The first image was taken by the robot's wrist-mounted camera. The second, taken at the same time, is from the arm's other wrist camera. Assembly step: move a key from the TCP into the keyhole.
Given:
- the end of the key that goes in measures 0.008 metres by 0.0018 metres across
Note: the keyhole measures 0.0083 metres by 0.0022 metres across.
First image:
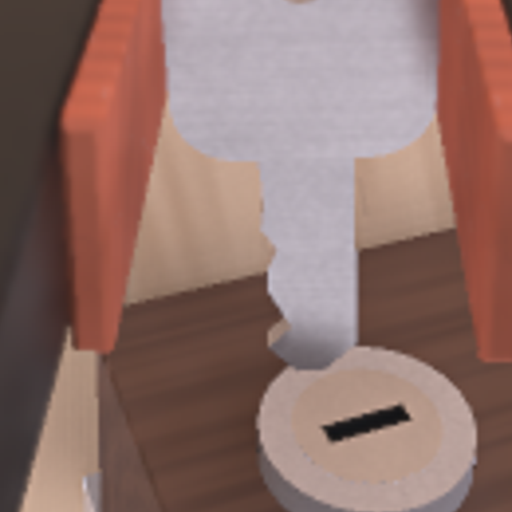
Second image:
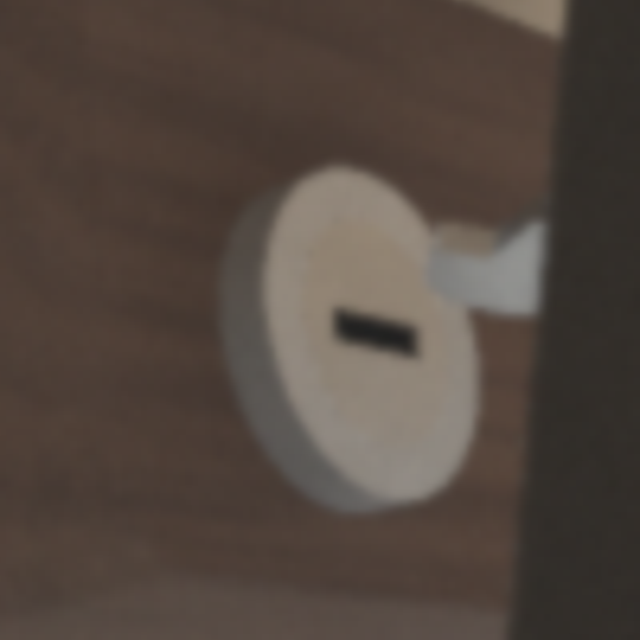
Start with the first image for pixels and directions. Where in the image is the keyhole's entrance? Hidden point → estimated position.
(366, 423)
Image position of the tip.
(310, 362)
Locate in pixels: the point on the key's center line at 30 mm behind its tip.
(302, 83)
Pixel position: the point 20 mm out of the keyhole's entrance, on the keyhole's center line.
(380, 246)
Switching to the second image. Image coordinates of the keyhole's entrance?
(376, 333)
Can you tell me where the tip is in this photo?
(439, 279)
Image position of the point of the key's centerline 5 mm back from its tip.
(508, 259)
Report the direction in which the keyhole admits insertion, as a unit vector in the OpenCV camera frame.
[-0.87, 0.26, 0.41]
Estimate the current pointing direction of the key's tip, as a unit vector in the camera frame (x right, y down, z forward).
[-0.84, 0.23, 0.50]
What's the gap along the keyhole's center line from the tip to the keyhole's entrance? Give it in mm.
9.1 mm
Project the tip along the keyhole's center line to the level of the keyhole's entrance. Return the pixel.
(311, 318)
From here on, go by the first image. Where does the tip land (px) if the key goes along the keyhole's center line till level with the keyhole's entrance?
(306, 440)
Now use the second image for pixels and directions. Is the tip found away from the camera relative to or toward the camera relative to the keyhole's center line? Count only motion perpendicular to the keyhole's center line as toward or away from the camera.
Toward
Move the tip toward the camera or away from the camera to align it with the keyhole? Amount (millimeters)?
Away, 5.8 mm
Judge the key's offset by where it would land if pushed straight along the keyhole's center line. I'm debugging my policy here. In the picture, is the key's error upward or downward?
Upward
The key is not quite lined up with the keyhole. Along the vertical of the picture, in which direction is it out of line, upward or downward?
Upward
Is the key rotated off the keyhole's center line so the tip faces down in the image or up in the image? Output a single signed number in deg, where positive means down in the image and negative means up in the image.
-1
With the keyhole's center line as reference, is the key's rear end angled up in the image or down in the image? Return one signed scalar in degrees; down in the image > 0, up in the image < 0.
+1
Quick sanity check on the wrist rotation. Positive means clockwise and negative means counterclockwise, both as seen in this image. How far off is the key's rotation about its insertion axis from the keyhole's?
21°
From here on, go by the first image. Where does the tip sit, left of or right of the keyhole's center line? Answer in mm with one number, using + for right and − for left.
-5.5
